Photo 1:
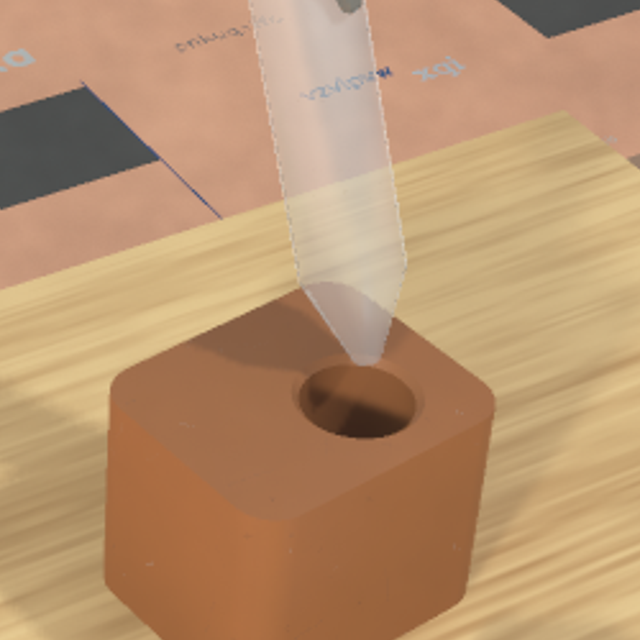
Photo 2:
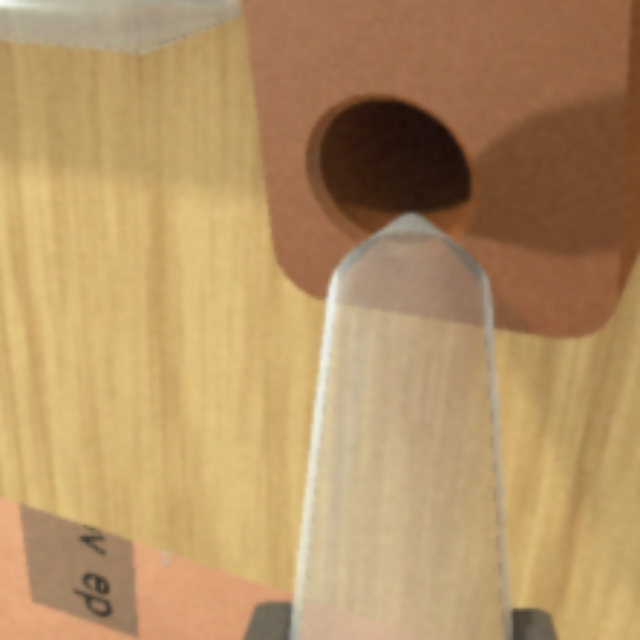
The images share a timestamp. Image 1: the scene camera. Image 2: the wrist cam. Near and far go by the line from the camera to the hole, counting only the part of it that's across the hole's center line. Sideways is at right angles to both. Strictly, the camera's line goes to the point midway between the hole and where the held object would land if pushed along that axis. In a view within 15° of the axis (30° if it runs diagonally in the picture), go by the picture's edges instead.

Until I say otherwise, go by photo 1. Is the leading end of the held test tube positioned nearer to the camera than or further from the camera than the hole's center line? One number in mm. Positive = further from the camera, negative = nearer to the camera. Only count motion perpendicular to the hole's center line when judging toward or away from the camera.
9.3
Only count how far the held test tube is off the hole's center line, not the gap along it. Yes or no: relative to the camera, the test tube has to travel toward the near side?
Yes
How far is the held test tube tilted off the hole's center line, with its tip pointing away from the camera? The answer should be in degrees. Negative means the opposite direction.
-12
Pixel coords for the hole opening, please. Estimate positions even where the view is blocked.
(357, 395)
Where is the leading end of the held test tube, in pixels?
(367, 359)
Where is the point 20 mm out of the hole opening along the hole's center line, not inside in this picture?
(364, 335)
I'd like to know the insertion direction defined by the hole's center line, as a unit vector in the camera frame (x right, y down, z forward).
[0.01, 0.78, 0.62]
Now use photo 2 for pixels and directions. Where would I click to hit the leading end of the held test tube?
(411, 230)
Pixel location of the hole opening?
(390, 178)
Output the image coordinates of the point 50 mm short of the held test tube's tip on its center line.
(407, 387)
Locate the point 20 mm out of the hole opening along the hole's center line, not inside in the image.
(351, 231)
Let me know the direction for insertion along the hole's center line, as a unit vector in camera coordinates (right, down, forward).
[0.35, -0.56, 0.75]
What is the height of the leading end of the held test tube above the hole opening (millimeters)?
4.8 mm
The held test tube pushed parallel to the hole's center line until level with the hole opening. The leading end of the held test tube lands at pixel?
(419, 217)
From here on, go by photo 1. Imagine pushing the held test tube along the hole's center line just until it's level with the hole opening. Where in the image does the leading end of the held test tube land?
(365, 373)
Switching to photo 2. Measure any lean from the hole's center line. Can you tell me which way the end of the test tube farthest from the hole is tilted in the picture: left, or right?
Right
